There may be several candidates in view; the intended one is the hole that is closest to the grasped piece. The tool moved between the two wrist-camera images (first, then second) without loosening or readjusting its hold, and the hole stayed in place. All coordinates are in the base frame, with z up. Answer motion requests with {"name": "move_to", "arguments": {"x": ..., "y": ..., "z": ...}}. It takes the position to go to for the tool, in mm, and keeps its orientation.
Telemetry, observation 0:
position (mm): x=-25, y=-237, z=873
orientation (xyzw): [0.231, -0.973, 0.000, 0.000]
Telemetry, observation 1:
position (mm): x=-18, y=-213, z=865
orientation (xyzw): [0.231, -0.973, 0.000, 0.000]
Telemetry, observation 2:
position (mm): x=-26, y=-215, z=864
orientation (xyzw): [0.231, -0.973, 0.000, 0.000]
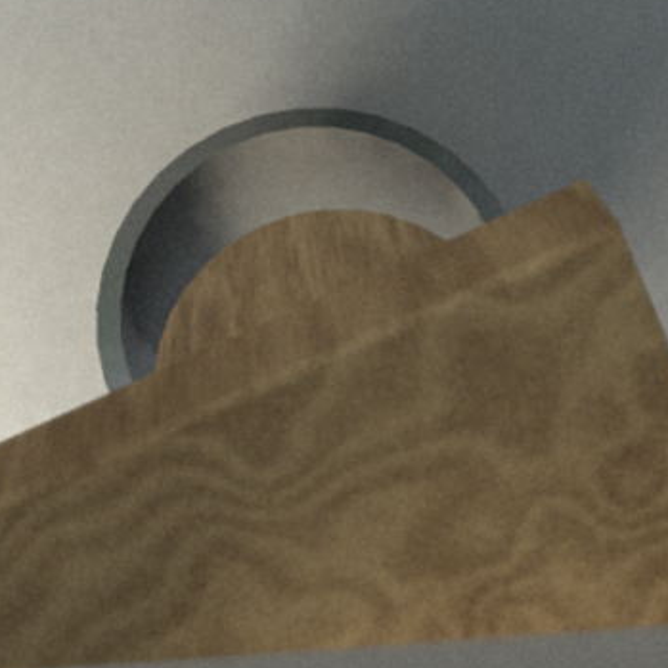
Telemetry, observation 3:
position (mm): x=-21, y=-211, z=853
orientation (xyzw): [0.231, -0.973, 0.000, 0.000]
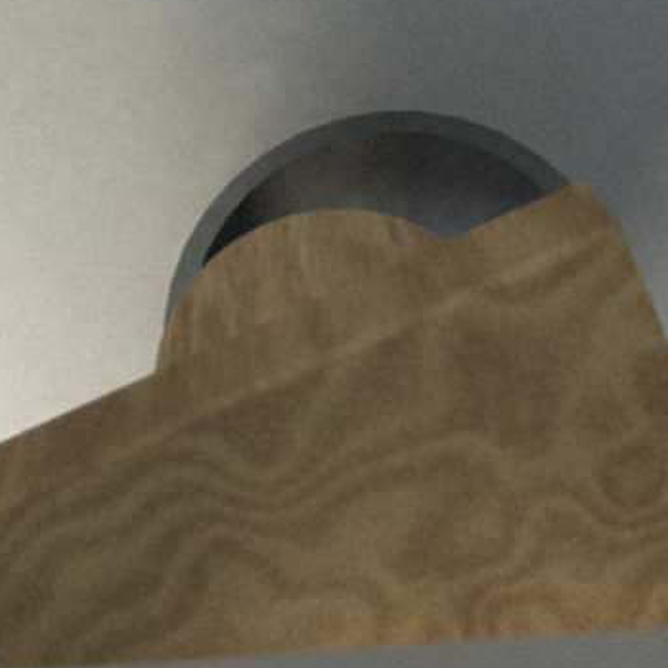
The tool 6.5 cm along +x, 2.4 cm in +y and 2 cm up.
{"name": "move_to", "arguments": {"x": 44, "y": -187, "z": 873}}

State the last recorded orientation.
[0.231, -0.973, 0.000, 0.000]
